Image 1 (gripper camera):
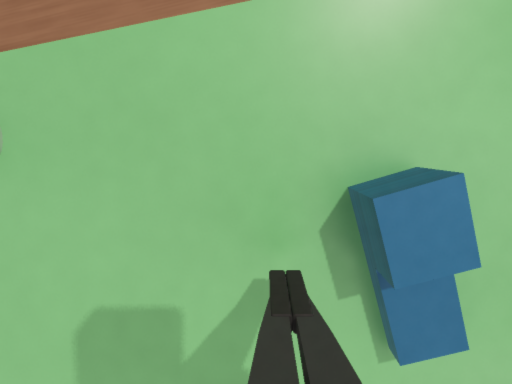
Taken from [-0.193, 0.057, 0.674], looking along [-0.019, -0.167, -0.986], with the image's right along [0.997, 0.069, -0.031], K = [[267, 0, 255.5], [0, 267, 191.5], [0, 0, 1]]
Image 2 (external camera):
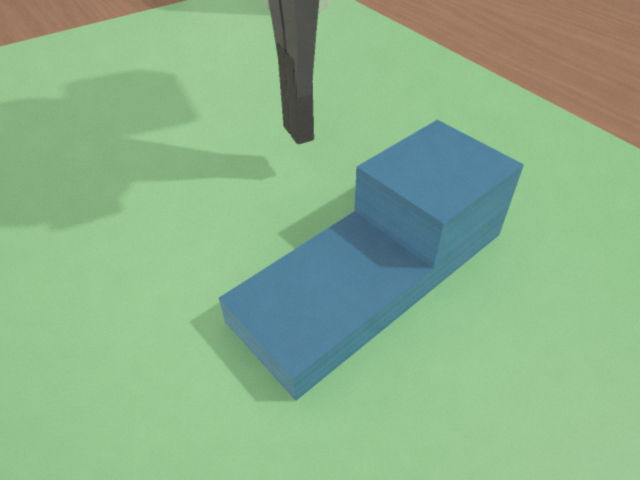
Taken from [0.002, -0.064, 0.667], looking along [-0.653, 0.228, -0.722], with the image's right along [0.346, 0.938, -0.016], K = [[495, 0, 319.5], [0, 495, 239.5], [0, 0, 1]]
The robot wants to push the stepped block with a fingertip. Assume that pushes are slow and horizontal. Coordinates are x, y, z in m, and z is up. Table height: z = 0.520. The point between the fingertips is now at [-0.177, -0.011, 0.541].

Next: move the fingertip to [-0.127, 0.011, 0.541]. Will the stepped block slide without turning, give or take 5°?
No.

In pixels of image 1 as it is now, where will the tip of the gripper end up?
[386, 246]

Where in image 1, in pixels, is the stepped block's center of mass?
[410, 253]

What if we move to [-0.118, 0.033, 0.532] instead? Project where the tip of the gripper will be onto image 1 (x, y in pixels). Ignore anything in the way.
[401, 202]

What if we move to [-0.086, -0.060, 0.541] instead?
[441, 372]
